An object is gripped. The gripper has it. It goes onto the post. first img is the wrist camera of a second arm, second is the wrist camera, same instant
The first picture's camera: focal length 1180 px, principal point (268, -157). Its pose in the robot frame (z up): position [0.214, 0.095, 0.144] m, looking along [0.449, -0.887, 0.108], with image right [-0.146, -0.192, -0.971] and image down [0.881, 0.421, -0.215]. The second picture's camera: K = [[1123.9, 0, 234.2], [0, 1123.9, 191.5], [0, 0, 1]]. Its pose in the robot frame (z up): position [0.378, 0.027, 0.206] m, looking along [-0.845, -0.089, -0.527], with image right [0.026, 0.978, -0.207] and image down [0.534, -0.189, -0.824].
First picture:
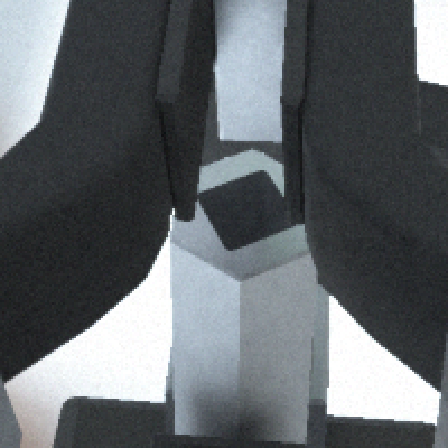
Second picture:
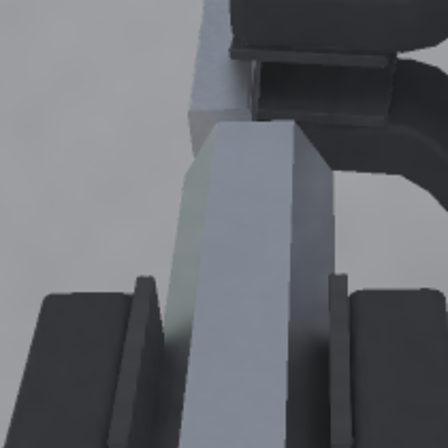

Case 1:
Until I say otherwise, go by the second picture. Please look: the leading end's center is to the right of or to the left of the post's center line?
right

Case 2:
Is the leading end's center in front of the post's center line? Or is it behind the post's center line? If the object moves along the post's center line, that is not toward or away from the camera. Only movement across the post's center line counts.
in front

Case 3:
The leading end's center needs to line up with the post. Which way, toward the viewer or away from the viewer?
away

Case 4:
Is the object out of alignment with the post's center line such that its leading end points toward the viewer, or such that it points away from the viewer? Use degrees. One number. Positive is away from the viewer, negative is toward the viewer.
+2.8

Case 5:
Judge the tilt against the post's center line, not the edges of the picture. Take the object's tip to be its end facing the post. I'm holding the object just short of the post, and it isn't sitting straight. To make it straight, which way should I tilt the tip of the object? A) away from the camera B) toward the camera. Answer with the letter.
B

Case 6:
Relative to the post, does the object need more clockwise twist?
No.

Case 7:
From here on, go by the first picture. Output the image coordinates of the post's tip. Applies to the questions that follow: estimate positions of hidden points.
(259, 113)

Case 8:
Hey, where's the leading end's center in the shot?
(246, 209)

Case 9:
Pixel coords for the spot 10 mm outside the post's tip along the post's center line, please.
(263, 195)

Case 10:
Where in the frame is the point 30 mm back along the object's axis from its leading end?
(243, 420)

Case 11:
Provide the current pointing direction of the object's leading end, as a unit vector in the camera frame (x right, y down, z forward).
[0.02, -0.85, -0.53]

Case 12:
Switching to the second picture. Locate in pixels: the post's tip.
(221, 134)

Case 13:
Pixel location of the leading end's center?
(258, 171)

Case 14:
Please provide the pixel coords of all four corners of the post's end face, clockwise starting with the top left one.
(187, 110), (250, 108), (254, 157), (193, 158)

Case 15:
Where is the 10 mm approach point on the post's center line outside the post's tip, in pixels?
(214, 201)

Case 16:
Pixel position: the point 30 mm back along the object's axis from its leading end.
(242, 420)

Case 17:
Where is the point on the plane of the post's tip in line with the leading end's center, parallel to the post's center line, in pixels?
(262, 125)

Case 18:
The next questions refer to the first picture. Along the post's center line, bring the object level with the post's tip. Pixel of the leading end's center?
(243, 149)
